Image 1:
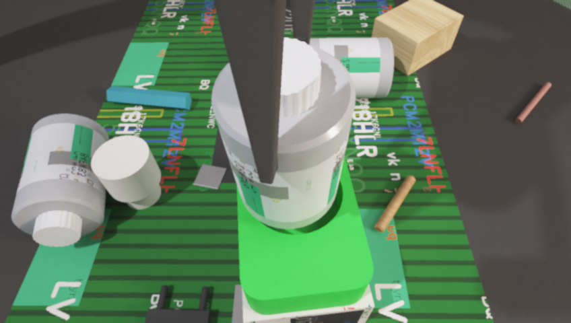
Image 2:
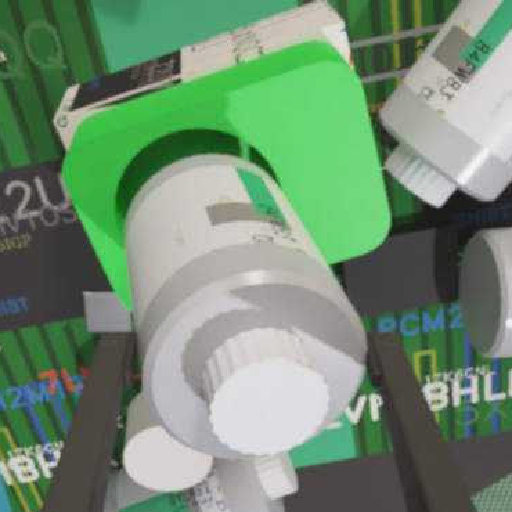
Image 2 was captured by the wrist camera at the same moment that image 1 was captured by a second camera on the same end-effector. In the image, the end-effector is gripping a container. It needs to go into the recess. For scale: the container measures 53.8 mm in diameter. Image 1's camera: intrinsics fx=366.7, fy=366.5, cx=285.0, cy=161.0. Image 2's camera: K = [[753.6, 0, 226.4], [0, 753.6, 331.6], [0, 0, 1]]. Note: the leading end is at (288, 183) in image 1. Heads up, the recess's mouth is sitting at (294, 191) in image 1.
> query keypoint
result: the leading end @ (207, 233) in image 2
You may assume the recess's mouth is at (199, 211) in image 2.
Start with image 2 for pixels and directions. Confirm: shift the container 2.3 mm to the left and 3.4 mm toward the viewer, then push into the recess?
Not yet. Tilt the container's back end 7° to the left, pivoting on its leading end. Then make that move, and push it straight in.

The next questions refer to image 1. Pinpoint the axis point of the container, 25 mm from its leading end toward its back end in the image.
(287, 161)

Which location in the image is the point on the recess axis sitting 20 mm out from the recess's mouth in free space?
(294, 170)

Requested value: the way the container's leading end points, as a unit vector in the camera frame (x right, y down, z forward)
[0.03, 0.50, 0.87]

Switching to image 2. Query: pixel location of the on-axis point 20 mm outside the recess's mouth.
(200, 238)

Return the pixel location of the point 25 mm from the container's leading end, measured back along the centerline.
(220, 269)

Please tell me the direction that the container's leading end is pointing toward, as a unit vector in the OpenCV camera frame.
[-0.17, -0.53, 0.83]

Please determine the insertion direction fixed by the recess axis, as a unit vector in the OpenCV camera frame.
[-0.05, -0.55, 0.83]

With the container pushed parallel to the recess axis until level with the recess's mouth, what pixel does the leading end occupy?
(207, 220)

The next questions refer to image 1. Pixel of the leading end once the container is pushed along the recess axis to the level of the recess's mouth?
(288, 193)
